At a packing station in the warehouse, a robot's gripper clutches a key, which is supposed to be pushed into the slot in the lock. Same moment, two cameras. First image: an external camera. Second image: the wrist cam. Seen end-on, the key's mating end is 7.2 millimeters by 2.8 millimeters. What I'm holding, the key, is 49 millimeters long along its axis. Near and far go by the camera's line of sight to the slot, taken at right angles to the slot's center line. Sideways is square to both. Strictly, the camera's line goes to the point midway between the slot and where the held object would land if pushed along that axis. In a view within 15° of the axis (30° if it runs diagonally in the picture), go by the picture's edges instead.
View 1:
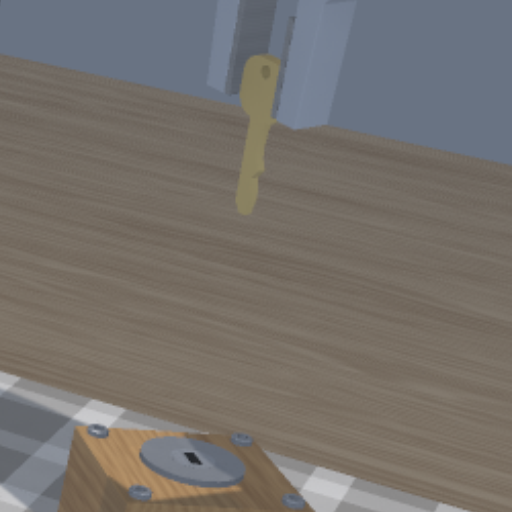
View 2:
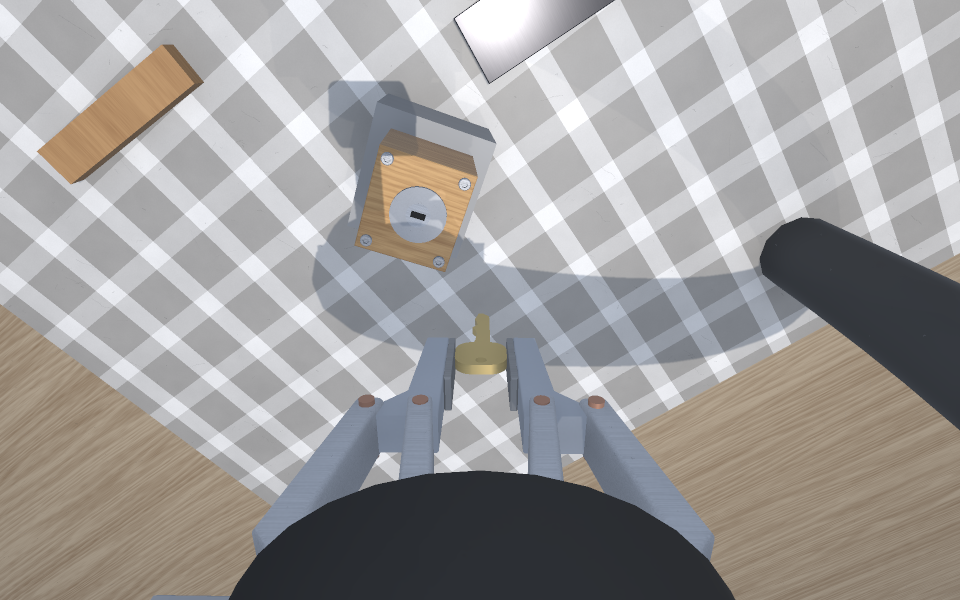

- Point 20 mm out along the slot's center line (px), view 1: [206, 397]

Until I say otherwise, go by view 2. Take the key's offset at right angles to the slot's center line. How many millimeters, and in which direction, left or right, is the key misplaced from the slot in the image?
30 mm, right

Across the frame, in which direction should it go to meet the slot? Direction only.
left
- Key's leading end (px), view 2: [480, 316]
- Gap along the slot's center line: 0.066 m
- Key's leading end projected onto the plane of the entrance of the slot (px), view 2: [473, 260]
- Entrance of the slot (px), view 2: [418, 215]
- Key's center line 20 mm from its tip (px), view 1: [256, 152]
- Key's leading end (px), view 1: [244, 213]
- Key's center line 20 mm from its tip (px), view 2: [480, 335]

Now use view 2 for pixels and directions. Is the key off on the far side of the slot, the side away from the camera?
Yes

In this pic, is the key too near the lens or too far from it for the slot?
Too far

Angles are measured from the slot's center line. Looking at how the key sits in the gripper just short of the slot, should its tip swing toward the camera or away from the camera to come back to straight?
Its tip should swing 6° toward the camera.

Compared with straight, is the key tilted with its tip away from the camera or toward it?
It's tilted with its tip away from the camera.
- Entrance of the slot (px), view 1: [192, 458]

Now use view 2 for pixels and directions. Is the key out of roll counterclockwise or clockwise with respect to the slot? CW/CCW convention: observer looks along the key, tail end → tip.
Counterclockwise

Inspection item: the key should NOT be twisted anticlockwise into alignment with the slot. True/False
True
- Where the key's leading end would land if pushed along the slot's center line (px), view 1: [199, 410]

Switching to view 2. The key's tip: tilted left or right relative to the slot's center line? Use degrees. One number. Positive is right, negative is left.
+4

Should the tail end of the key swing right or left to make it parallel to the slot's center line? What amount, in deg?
Right, 4°
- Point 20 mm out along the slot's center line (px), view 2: [415, 227]
